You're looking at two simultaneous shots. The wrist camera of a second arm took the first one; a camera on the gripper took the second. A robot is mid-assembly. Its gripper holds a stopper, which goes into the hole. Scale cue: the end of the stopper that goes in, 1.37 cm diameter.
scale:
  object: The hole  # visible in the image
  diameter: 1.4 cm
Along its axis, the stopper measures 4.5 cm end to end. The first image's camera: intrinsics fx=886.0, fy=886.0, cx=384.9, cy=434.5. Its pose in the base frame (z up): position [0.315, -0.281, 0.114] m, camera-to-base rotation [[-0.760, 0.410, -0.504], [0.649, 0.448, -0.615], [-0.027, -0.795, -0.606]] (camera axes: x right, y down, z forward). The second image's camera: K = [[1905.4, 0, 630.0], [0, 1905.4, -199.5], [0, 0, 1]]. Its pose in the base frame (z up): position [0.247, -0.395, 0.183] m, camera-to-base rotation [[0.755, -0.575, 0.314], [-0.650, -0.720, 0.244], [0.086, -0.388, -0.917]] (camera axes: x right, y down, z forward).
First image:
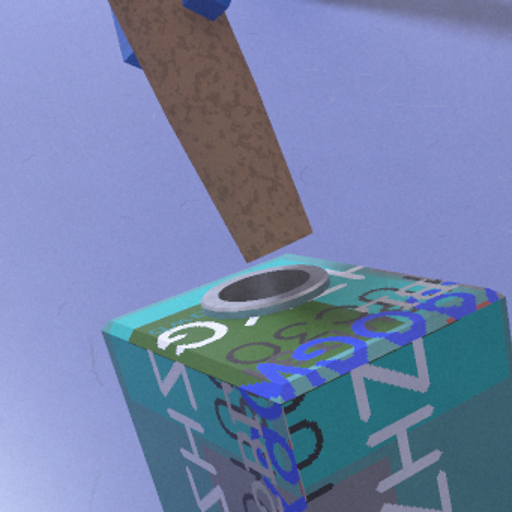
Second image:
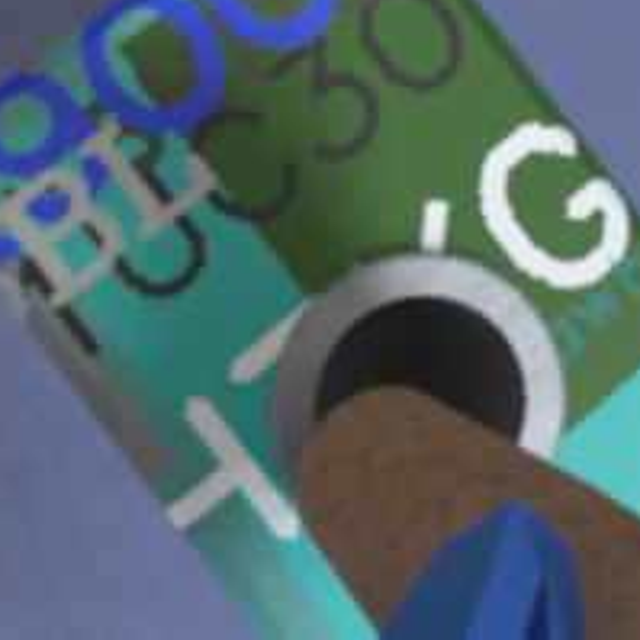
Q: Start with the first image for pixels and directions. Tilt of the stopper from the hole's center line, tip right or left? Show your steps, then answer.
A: Tip at [280, 248]
30 mm back along its center line: [188, 51]
If it were straight, that would be at [228, 33]
The difference has a component of 44.1 px left
At about 7.23 px/mm, that's 44.1 / 7.23 = 6.1 mm
Its tail end leans asin(6.1 / 30) = 12° that way, so its tip points right
So: right
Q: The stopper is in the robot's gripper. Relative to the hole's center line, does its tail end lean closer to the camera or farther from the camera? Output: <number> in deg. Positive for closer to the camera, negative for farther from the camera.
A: -13
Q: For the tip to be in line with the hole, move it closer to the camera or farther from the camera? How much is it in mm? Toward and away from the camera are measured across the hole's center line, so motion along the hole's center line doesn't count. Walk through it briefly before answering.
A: Tip at [280, 248], hole at [264, 285]
Gap along the axis ≈ 4.1 mm
Pushed straight in, it lands at [286, 274]
Its miss has a component of 5.7 px farther from the camera
Scale that way ≈ 1.76 px/mm
Offset = 5.7 / 1.76 = 3.2 mm
So: closer, 3.2 mm
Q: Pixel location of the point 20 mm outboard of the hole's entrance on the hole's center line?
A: [229, 148]
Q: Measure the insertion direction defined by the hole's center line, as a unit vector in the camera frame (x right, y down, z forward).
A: [0.18, 0.88, 0.44]
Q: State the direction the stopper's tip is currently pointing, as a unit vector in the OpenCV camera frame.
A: [0.41, 0.88, 0.25]
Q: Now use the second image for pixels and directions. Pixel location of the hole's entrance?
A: [421, 405]
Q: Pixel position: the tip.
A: [380, 476]
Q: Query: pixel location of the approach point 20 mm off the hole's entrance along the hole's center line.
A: [470, 438]
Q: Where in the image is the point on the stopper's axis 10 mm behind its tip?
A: [439, 528]
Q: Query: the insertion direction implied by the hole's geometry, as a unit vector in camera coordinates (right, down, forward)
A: [-0.24, 0.21, 0.95]
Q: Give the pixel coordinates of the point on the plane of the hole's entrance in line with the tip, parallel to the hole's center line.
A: [373, 467]
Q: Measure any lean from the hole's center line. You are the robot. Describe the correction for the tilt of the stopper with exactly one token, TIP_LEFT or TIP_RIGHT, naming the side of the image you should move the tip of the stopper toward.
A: TIP_RIGHT
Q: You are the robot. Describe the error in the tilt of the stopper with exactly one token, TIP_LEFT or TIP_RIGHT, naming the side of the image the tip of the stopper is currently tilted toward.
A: TIP_LEFT
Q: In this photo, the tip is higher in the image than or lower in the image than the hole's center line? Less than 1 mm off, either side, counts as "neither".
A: lower
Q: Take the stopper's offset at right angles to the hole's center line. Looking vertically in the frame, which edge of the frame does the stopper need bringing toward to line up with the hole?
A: The top edge
